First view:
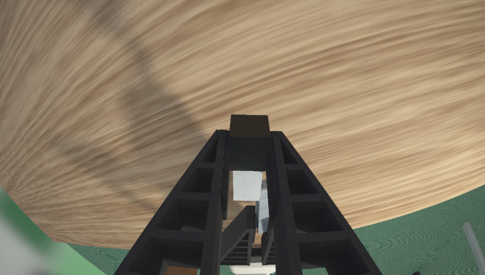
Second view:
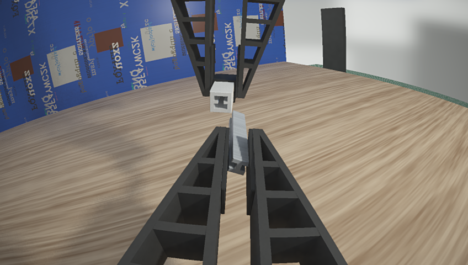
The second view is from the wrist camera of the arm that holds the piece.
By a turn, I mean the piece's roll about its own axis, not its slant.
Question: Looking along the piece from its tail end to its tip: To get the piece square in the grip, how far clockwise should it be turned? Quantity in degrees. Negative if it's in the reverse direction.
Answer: -17
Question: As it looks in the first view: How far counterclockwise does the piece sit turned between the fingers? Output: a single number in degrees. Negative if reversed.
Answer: 17
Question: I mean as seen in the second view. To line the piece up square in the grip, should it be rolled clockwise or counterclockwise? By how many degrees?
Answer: counterclockwise, 17°
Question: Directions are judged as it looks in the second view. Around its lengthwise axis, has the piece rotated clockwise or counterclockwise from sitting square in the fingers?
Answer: clockwise
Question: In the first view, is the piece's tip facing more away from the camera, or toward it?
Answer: toward
